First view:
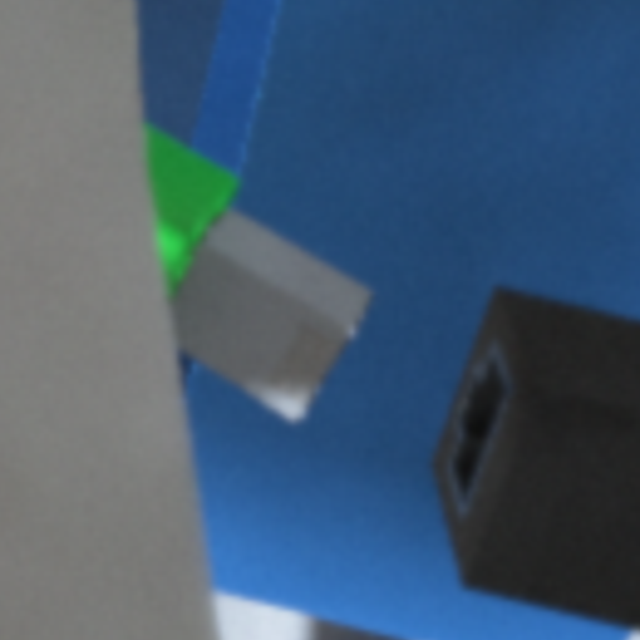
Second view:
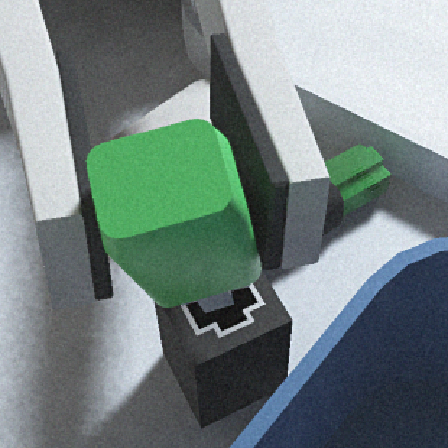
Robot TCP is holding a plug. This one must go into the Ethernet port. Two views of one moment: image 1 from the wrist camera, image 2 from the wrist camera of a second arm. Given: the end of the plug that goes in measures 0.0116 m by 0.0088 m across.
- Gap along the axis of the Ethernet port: 0.0132 m
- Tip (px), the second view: (211, 277)
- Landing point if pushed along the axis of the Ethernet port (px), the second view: (214, 315)
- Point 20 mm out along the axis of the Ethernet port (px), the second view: (217, 239)
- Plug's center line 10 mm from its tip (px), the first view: (237, 298)
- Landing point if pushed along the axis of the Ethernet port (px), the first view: (483, 394)
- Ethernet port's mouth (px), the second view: (220, 301)

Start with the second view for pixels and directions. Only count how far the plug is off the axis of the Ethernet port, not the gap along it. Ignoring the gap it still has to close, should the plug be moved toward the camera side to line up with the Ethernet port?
No
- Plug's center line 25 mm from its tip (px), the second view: (191, 238)

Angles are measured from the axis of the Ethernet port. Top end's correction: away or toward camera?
away

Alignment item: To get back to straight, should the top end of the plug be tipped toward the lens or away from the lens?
The top end should be tipped 19° away from the lens.
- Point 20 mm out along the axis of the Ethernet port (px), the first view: (253, 374)
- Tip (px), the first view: (335, 358)
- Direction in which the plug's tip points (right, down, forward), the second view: [0.02, 0.30, 0.95]
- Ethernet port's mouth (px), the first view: (478, 429)

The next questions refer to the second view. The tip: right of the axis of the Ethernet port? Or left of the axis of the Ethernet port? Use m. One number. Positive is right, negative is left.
-0.0013

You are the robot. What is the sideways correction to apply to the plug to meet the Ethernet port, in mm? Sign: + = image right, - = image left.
+1.3 mm

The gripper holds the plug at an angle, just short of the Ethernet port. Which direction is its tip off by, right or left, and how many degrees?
Right, 5 degrees

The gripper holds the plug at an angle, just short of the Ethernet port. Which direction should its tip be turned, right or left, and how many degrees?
Left, 5 degrees

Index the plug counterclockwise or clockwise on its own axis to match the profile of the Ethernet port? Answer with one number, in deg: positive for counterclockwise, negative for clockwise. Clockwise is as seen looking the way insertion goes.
+13

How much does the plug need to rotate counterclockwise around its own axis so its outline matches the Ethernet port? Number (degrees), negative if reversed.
+13
